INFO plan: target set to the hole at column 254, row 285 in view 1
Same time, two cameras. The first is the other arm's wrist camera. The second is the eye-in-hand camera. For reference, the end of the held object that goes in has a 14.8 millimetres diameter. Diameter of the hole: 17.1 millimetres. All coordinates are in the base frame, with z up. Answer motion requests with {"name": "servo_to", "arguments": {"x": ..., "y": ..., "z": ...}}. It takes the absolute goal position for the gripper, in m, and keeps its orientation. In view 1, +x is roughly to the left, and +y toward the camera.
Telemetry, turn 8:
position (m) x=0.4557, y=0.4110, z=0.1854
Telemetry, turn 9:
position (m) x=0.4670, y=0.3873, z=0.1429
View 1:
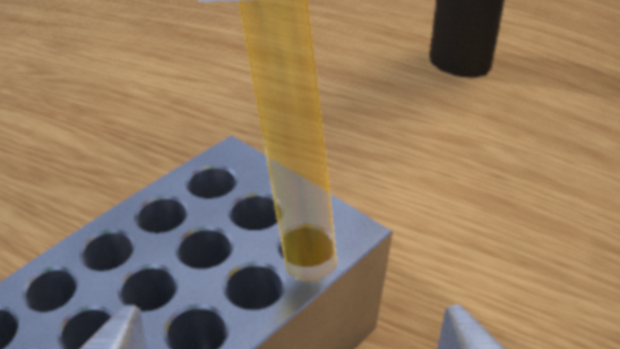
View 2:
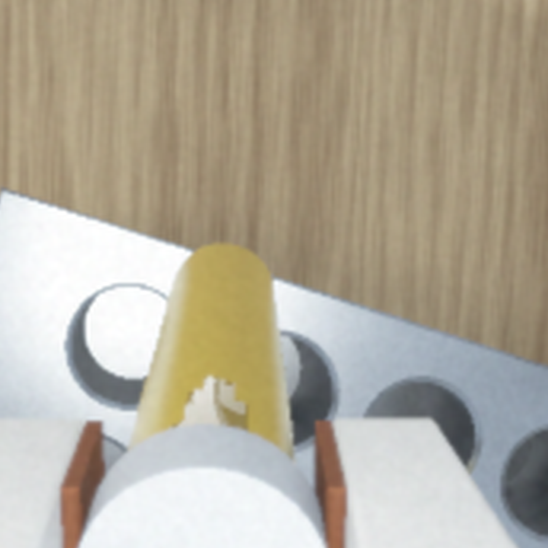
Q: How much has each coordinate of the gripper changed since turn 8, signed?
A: x=0.0113, y=-0.0237, z=-0.0425

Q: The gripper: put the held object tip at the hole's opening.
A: {"name": "servo_to", "arguments": {"x": 0.4839, "y": 0.3870, "z": 0.1357}}
